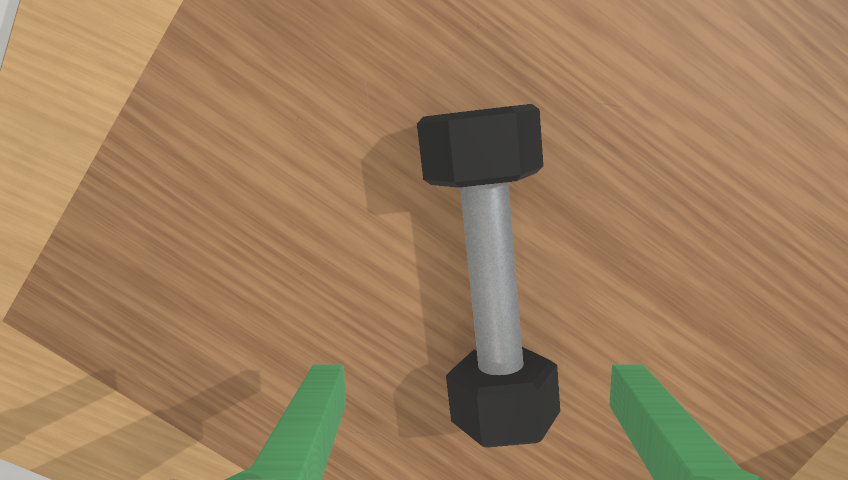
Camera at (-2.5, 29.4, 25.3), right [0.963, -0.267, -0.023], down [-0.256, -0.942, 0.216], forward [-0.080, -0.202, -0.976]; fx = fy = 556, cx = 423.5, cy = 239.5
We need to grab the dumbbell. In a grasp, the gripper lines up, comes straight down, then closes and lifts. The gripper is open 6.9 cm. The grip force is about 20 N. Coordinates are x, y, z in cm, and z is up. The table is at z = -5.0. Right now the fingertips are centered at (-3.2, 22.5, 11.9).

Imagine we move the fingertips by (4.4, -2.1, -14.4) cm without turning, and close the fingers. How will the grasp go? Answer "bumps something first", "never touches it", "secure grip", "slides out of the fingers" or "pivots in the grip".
bumps something first

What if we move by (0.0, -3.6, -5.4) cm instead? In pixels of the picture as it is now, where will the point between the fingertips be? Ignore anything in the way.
(491, 404)

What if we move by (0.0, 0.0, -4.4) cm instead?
(467, 324)

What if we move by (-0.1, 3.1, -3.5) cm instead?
(440, 245)
